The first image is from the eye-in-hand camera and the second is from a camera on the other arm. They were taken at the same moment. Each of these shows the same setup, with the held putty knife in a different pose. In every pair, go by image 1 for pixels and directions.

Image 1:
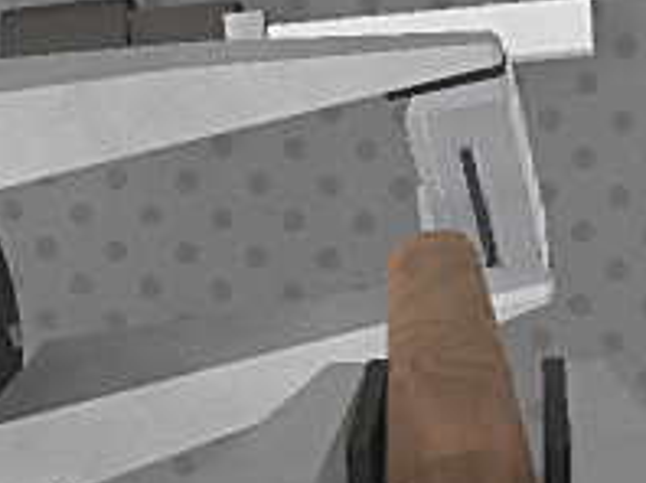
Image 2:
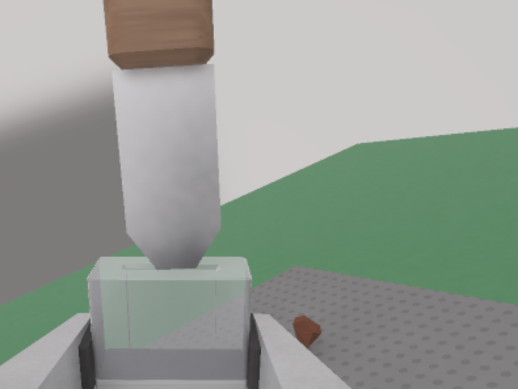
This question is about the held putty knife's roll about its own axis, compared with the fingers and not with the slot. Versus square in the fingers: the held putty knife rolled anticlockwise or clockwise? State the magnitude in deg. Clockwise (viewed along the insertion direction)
11 deg anticlockwise
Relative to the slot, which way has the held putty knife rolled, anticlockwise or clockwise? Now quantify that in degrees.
1 deg clockwise
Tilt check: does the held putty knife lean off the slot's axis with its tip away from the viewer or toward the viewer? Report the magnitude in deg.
5 deg away
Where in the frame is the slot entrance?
(479, 210)
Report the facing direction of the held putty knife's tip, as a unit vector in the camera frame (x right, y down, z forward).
[-0.10, -0.31, 0.95]

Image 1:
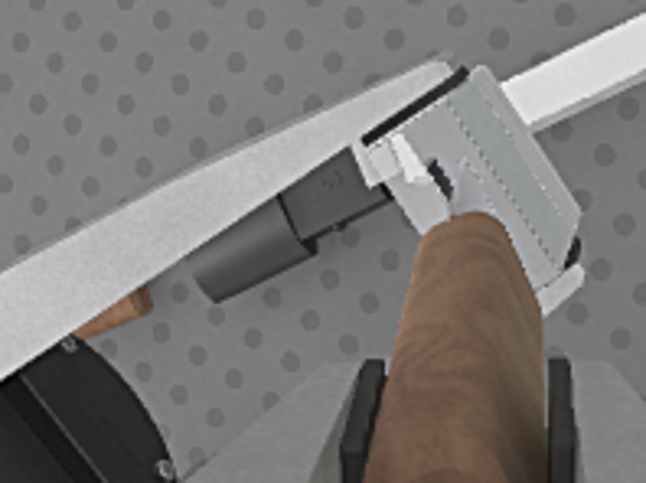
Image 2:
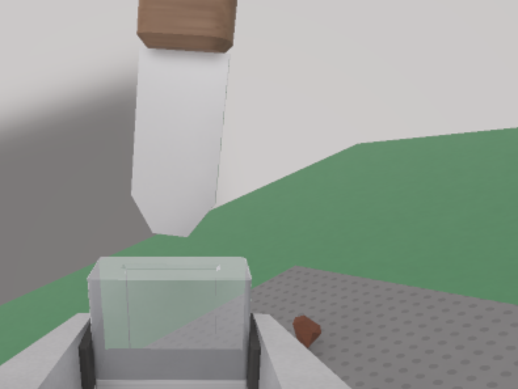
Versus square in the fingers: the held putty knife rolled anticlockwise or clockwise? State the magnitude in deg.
22 deg anticlockwise
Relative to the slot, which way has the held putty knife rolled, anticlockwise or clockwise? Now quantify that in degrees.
11 deg clockwise
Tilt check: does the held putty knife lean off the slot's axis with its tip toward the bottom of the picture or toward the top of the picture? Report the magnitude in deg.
1 deg up
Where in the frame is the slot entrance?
(463, 215)
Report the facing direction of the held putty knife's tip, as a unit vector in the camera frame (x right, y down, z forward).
[-0.01, -0.36, 0.93]
